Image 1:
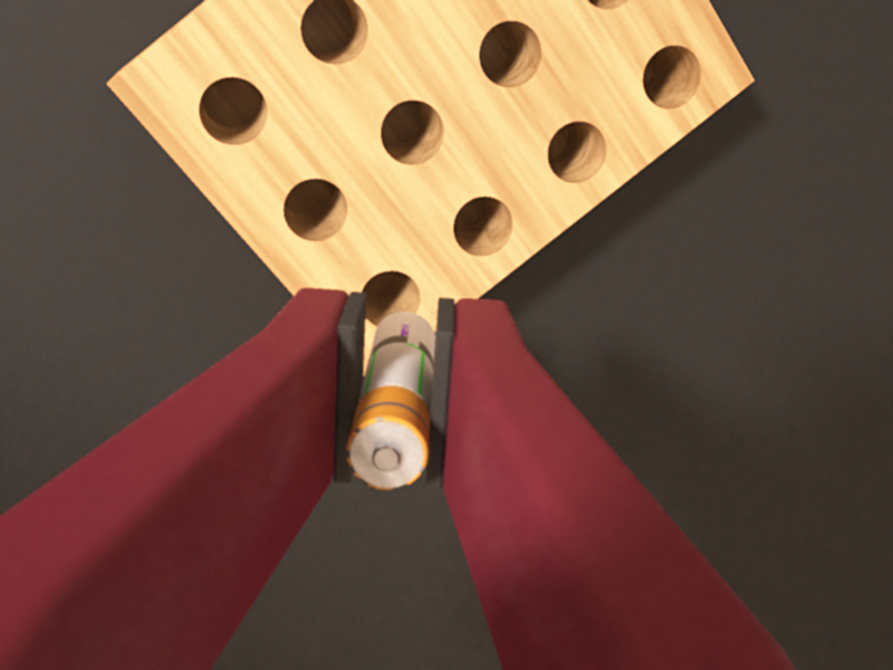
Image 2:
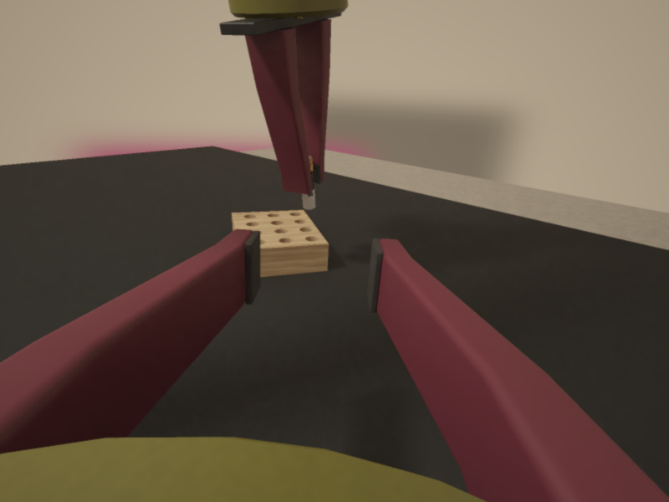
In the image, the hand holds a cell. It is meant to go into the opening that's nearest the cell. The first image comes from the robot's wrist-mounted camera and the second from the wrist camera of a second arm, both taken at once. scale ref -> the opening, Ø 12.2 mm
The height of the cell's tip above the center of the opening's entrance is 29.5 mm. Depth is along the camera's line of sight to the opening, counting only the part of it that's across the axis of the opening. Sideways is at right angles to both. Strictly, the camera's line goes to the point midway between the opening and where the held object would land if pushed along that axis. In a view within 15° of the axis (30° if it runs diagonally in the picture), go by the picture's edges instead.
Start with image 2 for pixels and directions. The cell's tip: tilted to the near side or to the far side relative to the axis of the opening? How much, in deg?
Far side, 12°
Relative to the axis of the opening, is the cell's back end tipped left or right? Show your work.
Tip at (309, 206)
10 mm back along its center line: (308, 196)
If it were straight, that would be at (309, 195)
The difference has a component of 1.1 px left
At about 1.19 px/mm, that's 1.1 / 1.19 = 0.9 mm
Its back end leans asin(0.9 / 10) = 5° that way, so its tip points right
Answer: Left
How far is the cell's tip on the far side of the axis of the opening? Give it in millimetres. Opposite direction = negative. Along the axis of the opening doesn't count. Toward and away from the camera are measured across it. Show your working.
Image 2: tip at (309, 206), opening at (311, 238)
Image 1: tip at (404, 339), opening at (390, 300)
Let g be the gap along the axis, d the offset away from image 2's camera, and s the offset to the right in image 2
s ≈ -3.0 mm
In image 2 it looks 27.0 mm out along the axis: 0.93 g + 0.37 d = 27.0
In image 1 it looks -0.9 mm across the axis (right is positive): 1.0 d - 0.04 s = -0.9
Solving: g = 29.4 mm, d = -1.0 mm
Answer: -1.0
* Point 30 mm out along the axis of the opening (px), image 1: (417, 352)
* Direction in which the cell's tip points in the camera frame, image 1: [0.01, -0.33, 0.94]
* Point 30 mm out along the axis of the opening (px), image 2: (312, 206)
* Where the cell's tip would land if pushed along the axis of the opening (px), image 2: (308, 239)
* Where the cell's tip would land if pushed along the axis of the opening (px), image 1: (379, 289)
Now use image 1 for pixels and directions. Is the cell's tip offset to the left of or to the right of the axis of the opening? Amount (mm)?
Left, 0.9 mm
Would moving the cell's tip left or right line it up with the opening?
Right
